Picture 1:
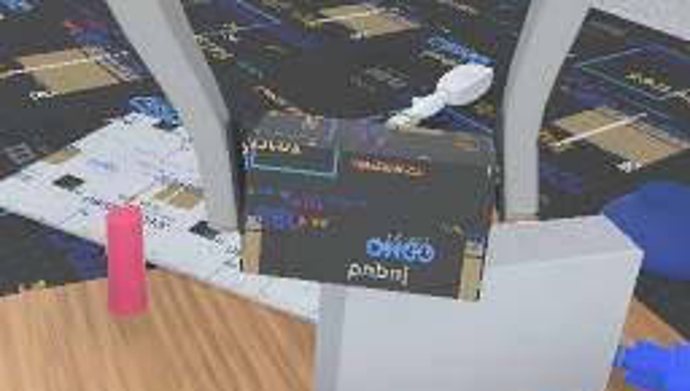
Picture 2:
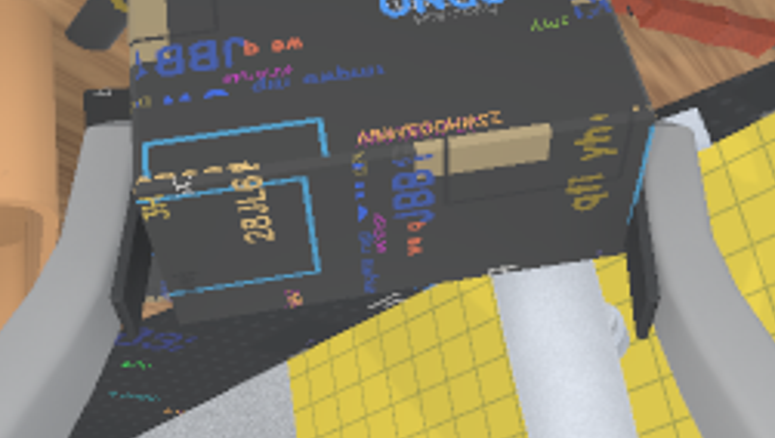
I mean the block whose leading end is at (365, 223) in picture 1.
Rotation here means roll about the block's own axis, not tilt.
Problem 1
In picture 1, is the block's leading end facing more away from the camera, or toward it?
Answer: toward

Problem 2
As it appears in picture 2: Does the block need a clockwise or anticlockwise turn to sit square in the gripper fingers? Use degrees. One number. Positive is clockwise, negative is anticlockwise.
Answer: +10

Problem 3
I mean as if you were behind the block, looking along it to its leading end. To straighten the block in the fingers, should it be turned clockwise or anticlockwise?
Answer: clockwise
